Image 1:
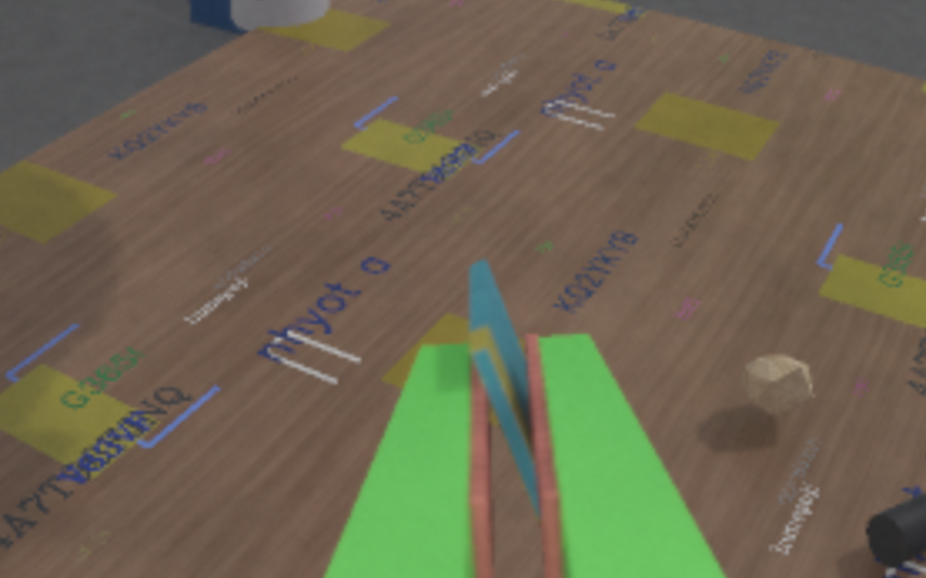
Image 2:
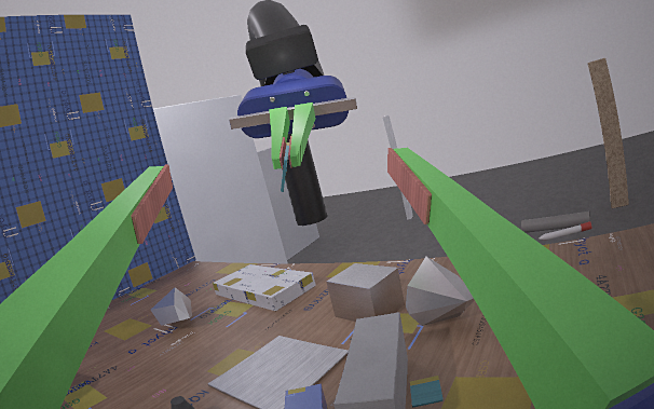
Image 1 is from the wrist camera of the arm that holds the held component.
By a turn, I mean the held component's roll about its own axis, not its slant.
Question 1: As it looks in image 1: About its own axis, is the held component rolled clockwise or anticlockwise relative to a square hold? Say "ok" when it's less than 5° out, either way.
Anticlockwise
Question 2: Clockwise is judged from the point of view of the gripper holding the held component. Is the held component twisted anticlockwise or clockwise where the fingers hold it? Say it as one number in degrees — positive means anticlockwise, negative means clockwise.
16
